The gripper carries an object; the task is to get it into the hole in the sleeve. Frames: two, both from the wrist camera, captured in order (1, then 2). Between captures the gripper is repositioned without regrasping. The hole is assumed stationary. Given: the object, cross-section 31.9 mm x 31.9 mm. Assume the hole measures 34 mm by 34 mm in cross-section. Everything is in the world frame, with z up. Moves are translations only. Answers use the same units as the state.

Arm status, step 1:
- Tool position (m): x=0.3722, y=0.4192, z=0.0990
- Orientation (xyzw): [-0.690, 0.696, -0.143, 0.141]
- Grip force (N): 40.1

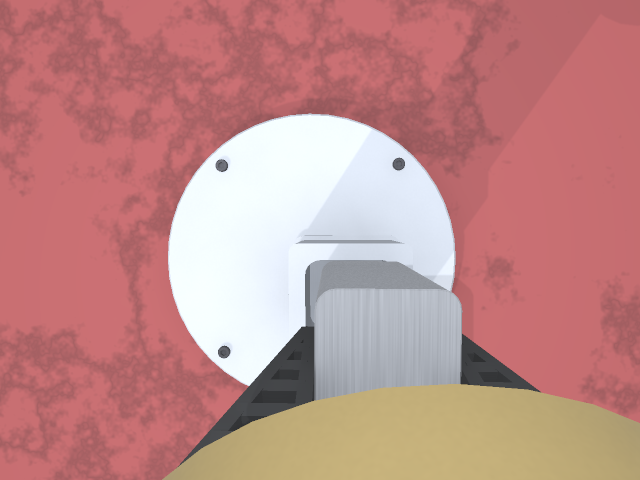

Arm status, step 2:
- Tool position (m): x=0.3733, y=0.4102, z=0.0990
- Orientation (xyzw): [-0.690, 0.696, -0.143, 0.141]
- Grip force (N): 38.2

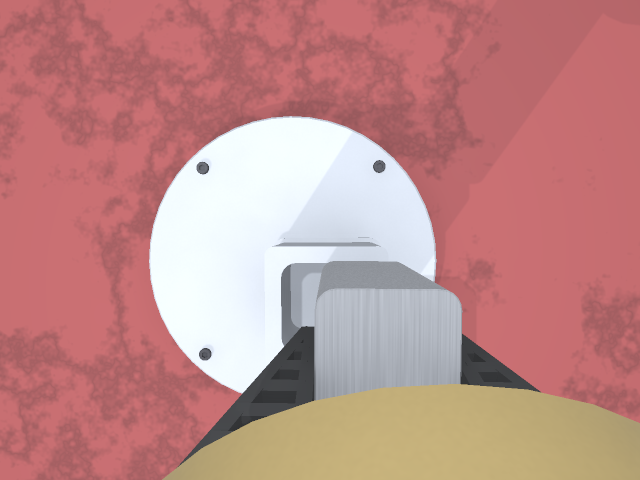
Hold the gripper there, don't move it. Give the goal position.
x=0.3733, y=0.4102, z=0.0990
